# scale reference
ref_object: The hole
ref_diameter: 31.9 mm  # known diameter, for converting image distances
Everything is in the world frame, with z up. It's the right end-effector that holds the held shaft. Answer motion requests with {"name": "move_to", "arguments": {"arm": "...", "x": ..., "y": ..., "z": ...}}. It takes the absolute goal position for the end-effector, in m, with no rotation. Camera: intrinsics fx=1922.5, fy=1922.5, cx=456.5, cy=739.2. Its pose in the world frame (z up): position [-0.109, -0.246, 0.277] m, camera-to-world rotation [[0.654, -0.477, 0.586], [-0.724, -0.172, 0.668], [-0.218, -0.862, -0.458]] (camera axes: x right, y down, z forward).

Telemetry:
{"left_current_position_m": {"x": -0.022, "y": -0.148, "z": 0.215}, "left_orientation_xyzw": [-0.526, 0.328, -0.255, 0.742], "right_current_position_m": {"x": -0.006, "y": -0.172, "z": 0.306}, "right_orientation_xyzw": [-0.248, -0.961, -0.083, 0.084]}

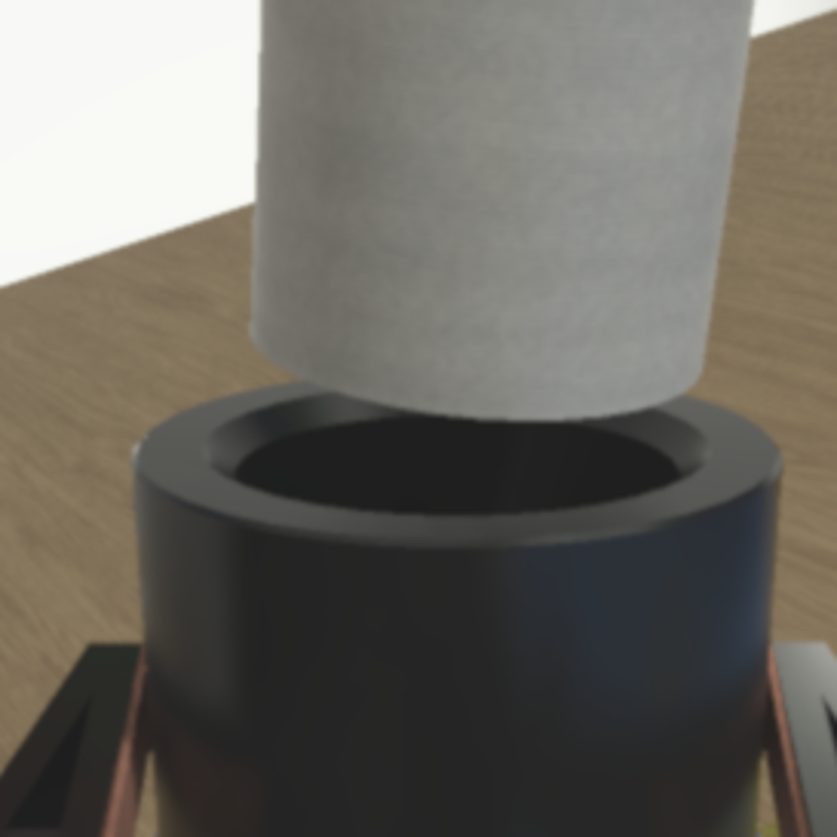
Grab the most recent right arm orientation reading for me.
[-0.248, -0.961, -0.083, 0.084]
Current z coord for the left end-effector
0.215
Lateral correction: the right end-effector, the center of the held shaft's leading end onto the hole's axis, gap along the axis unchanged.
{"name": "move_to", "arguments": {"arm": "right", "x": -0.005, "y": -0.169, "z": 0.306}}
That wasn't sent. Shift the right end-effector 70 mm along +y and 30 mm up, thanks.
{"name": "move_to", "arguments": {"arm": "right", "x": -0.006, "y": -0.102, "z": 0.336}}
